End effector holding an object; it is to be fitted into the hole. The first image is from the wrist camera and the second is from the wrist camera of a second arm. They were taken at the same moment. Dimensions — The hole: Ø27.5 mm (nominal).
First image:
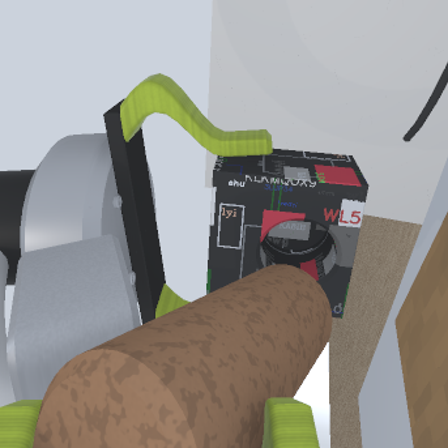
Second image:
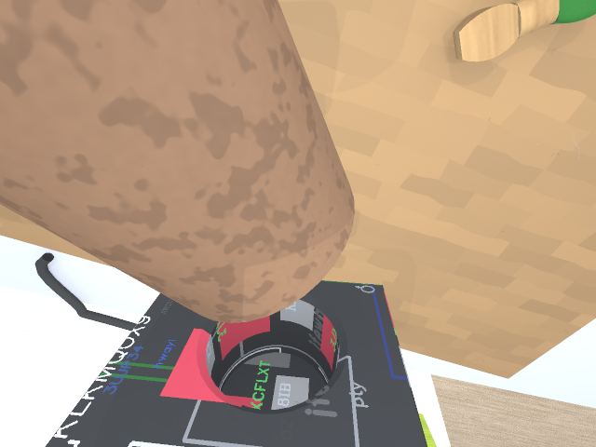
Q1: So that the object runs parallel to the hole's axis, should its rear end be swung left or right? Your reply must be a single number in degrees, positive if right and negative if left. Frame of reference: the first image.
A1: 18
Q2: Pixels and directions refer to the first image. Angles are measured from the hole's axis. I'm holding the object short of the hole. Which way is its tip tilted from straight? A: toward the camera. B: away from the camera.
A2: B
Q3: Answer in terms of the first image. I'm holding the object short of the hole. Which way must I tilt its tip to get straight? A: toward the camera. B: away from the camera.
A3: A
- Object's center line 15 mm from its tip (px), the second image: (198, 154)
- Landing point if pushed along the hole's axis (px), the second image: (268, 360)
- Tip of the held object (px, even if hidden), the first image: (286, 311)
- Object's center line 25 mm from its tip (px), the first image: (255, 338)
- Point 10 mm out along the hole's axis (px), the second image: (273, 299)
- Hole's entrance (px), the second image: (273, 336)
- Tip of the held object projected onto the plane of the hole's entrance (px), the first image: (282, 253)
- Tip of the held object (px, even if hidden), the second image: (265, 233)
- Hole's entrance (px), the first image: (298, 255)
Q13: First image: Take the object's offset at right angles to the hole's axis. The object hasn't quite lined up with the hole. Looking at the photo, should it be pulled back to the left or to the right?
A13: It should be pulled back to the right.
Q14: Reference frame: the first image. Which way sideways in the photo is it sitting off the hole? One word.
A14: left
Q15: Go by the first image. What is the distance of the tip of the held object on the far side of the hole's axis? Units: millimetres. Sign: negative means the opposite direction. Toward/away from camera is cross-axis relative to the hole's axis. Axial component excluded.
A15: -1
